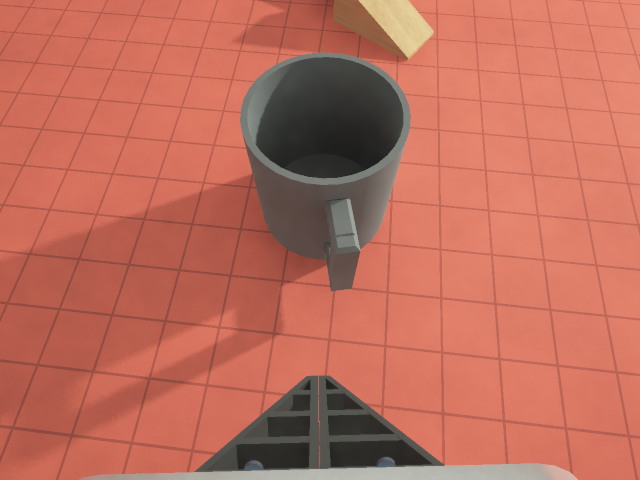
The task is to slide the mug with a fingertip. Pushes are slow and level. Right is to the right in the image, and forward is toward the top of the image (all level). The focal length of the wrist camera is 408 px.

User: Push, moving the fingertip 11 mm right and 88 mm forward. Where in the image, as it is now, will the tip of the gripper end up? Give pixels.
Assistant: (340, 198)

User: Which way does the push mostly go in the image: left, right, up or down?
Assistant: up

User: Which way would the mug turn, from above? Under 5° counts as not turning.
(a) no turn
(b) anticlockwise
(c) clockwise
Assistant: b

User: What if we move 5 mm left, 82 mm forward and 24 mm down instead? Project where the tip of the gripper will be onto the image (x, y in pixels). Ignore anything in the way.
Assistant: (308, 230)

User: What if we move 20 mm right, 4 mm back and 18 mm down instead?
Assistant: (363, 396)

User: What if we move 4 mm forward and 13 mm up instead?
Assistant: (318, 367)

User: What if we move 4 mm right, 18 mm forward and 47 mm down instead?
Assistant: (325, 355)

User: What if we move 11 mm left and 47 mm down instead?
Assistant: (297, 391)

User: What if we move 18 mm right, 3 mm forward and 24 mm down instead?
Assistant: (356, 380)

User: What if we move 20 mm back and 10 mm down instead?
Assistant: (318, 435)

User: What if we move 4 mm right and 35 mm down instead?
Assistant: (326, 389)
